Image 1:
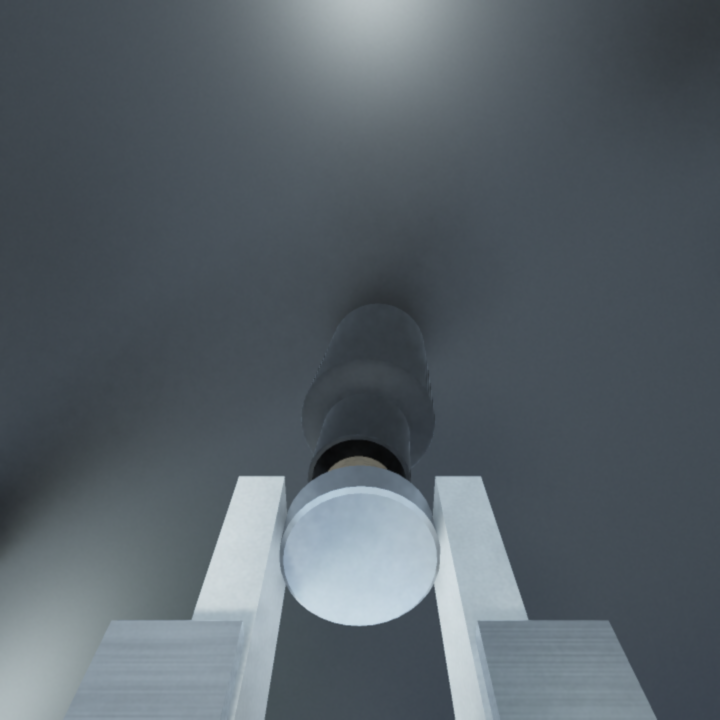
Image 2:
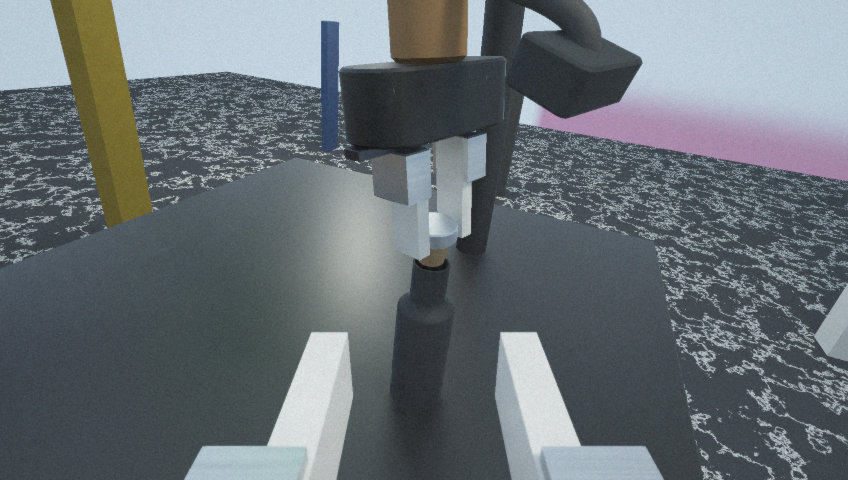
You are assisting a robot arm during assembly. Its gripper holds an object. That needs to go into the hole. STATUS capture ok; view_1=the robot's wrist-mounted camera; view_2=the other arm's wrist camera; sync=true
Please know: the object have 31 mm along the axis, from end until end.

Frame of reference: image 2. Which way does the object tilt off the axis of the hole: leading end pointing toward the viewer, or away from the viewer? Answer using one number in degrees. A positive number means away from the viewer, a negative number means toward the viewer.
5

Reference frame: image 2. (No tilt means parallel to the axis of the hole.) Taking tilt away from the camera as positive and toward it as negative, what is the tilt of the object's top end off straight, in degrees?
-5°

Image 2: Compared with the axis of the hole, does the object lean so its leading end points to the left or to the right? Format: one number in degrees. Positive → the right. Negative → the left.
2

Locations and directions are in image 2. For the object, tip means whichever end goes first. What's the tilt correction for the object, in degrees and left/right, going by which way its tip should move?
2° left

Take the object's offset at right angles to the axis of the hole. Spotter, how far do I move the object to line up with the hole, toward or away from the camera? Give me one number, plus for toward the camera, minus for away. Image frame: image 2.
+1 mm

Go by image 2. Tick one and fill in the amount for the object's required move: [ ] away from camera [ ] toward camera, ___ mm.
Toward camera, 1 mm
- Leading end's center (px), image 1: [358, 489]
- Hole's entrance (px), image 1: [358, 482]
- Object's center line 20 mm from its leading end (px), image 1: [359, 532]
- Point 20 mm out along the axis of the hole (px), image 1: [352, 525]
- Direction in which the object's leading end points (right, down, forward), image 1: [-0.02, -0.28, 0.96]
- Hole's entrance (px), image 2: [431, 262]
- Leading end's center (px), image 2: [431, 259]
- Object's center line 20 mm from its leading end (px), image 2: [433, 236]
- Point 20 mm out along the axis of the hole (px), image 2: [434, 238]
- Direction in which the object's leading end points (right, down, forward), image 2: [-0.06, 0.85, 0.52]
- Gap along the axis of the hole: 2 mm
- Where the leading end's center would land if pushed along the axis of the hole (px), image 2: [430, 261]
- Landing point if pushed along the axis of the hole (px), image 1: [358, 485]

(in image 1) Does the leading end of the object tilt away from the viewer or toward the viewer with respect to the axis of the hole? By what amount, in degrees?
2° away

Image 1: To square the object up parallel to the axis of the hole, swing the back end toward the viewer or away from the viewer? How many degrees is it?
2° away

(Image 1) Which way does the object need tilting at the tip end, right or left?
Right

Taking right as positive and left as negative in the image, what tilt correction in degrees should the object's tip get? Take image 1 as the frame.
5°
